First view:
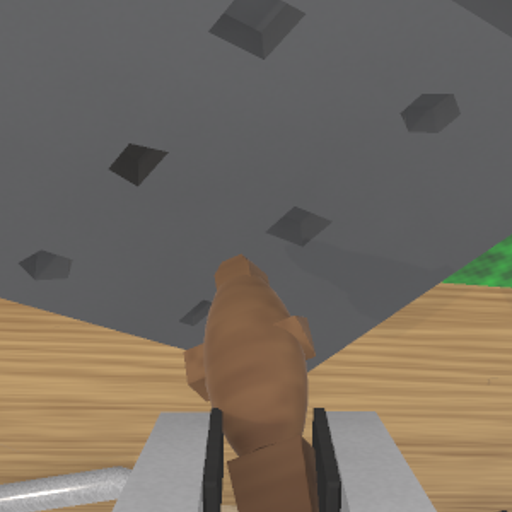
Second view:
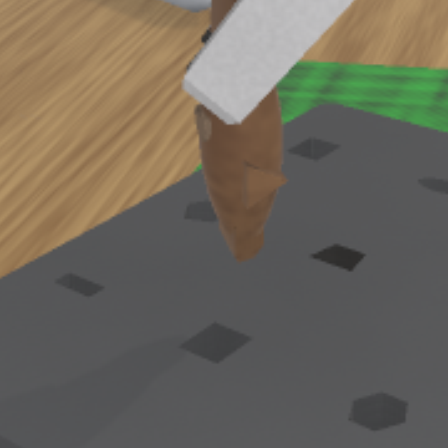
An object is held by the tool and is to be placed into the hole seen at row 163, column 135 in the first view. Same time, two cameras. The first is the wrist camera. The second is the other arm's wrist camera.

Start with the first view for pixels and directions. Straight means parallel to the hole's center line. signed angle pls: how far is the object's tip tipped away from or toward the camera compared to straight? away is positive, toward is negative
+6°
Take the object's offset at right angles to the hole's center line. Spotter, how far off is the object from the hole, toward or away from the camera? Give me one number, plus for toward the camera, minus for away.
-13 mm
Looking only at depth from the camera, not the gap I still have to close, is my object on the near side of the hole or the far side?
It's on the far side.
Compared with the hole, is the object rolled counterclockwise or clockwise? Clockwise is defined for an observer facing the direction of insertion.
clockwise
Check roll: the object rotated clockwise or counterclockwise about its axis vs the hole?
clockwise
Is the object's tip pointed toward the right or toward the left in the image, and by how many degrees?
Toward the left, 4°
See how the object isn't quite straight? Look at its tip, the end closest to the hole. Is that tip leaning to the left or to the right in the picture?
Left
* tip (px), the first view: (235, 262)
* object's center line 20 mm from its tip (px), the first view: (256, 376)
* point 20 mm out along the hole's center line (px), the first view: (136, 283)
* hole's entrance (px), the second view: (340, 256)
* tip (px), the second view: (242, 253)
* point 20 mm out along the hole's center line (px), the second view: (333, 138)
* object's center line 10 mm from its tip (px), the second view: (241, 193)
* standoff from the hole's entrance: 8 mm
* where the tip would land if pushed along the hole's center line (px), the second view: (247, 302)
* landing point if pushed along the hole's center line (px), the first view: (231, 217)
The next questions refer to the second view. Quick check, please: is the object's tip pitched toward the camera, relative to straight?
No
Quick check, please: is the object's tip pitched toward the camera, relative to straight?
No
